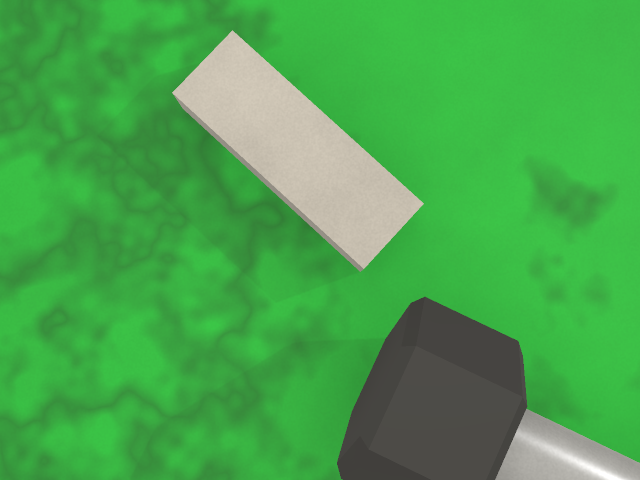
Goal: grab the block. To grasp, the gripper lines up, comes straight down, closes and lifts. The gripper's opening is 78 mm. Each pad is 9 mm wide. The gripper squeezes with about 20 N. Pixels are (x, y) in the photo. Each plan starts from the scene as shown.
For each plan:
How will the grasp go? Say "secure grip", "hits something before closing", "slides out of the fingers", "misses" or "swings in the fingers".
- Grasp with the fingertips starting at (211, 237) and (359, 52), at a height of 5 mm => secure grip
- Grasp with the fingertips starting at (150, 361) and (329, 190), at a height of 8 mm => hits something before closing
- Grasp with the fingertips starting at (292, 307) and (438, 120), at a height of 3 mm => secure grip
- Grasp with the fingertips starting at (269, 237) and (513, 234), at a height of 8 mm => slides out of the fingers
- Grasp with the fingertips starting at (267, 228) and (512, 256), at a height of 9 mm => slides out of the fingers
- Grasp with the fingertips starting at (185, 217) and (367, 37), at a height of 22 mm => misses
